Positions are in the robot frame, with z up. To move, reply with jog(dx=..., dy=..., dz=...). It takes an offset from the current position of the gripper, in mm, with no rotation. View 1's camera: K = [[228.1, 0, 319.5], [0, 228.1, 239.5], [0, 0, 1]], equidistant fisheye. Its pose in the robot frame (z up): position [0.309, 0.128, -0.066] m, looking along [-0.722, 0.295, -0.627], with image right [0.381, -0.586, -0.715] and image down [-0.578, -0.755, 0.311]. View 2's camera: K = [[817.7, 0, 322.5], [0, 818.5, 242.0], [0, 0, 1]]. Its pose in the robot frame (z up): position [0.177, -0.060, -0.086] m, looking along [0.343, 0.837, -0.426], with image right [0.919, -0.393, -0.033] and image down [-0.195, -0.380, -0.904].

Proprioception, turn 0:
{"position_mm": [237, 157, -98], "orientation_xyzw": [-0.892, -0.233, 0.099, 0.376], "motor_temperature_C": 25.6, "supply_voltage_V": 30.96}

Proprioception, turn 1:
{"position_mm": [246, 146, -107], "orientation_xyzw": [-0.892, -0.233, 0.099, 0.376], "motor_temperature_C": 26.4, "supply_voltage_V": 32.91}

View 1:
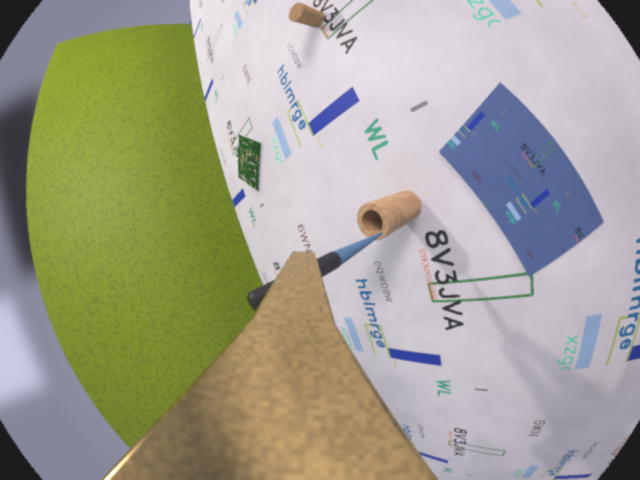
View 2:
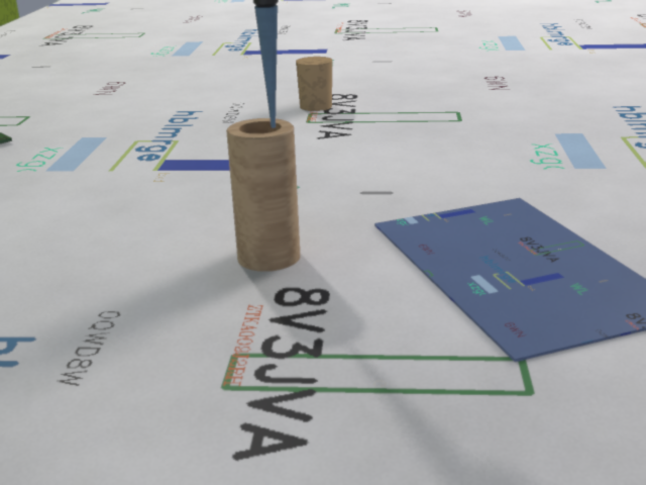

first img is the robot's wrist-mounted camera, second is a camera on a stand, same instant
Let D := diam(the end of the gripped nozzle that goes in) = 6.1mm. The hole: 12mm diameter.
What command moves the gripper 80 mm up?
jog(dx=0, dy=0, dz=80)

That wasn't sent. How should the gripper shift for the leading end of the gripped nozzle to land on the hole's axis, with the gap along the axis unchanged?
jog(dx=-1, dy=8, dz=0)
